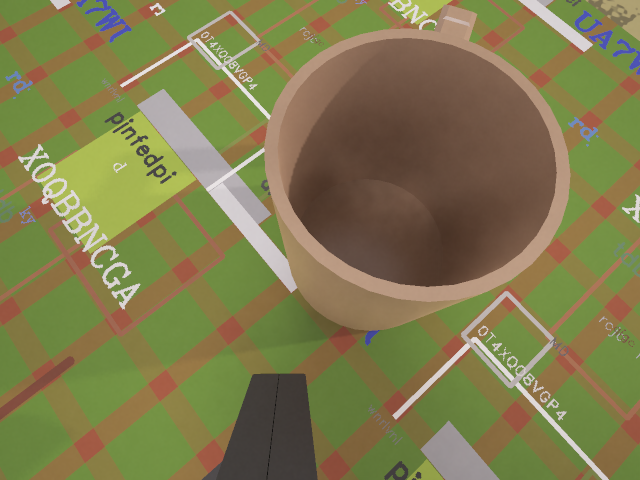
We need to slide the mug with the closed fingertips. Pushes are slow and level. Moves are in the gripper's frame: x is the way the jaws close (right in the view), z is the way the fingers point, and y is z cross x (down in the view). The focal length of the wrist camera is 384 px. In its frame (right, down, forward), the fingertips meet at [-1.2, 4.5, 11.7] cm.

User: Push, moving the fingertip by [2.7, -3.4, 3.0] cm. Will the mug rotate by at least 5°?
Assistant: No

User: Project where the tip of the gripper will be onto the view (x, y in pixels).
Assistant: [363, 244]

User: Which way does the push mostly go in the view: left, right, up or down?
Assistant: up

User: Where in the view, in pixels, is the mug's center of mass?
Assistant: [386, 207]

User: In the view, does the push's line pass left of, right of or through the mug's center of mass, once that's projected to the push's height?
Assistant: Through it
